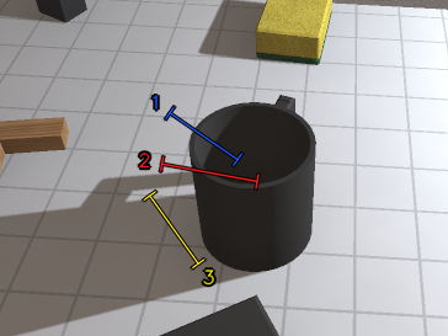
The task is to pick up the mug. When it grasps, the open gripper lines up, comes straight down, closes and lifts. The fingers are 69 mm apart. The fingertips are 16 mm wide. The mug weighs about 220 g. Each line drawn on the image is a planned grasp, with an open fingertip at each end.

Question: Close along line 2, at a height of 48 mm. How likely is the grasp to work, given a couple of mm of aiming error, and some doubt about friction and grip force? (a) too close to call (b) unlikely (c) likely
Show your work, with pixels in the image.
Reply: Open fingertips: [162, 163] and [257, 181]
Way in: clear.
The fingers overlap it by 37 mm from their tips.
Width at the pads: 3 mm
Once gripped, the pads press on it head-on.
Weight: about 220 g
Center of mass: [258, 188], 39 mm horizontally from the middle of where it's gripped
The pads can hold that.
Answer: c
